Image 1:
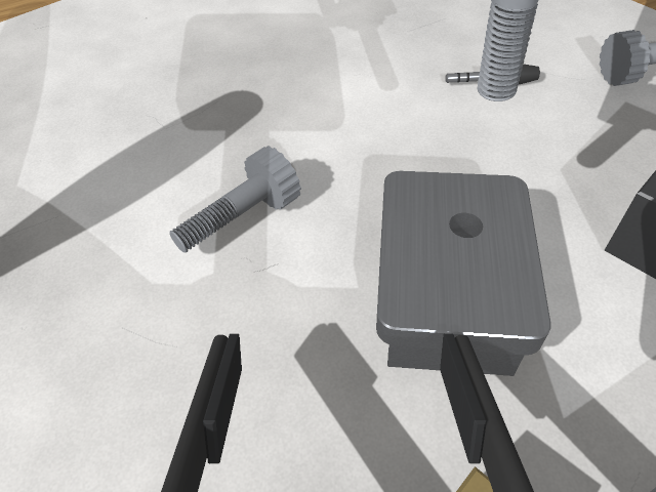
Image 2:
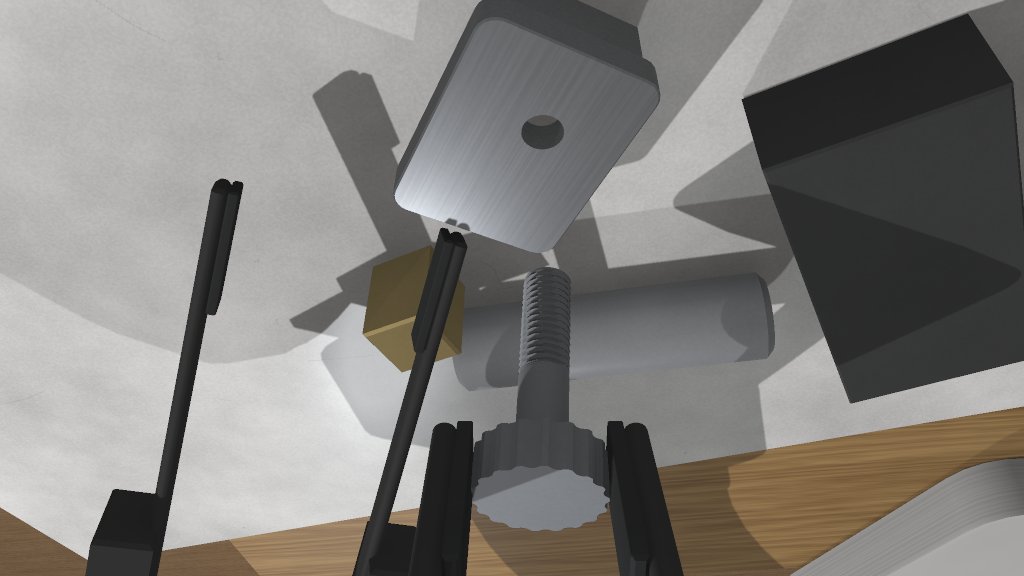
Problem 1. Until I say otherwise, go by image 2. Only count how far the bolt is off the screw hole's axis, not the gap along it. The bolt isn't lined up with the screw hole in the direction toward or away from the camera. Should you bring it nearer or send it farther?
Farther
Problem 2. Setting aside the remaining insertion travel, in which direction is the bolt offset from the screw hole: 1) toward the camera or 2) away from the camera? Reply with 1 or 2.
1
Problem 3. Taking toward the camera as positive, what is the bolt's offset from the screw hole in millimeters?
0.7 mm
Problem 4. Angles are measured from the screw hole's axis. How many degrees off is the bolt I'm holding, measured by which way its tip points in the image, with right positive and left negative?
3°
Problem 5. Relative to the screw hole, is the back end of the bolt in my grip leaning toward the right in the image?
No
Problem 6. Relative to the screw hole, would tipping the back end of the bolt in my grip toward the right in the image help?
Yes
